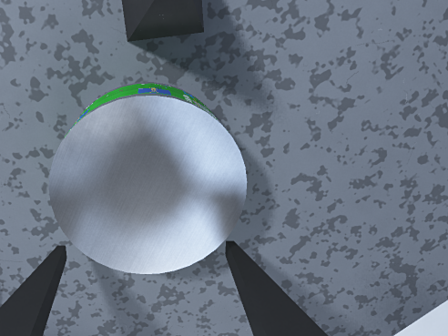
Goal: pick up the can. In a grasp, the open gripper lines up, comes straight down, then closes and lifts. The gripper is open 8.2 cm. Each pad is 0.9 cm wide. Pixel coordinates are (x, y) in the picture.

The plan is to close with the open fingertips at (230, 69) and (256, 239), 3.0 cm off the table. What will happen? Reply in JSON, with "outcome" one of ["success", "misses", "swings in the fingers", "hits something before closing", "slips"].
{"outcome": "slips"}
